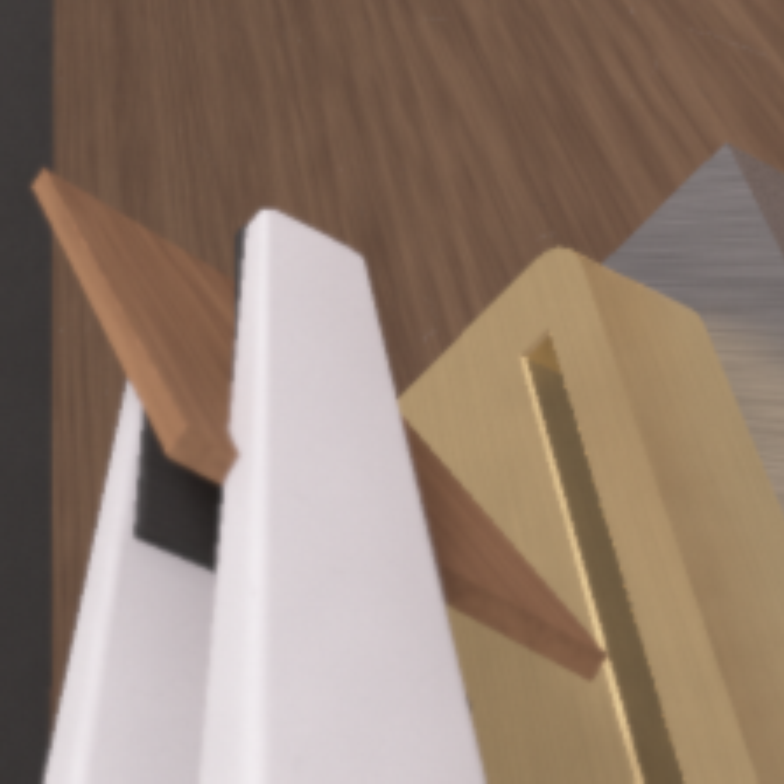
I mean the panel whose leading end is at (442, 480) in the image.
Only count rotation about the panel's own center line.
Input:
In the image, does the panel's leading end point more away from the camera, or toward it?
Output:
away
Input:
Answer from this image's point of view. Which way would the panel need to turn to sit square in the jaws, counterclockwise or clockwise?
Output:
clockwise
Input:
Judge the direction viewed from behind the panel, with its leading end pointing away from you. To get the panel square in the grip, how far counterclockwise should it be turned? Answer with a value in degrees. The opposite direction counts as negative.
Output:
-27
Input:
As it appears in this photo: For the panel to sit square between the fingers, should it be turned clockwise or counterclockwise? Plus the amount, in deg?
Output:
clockwise, 27°
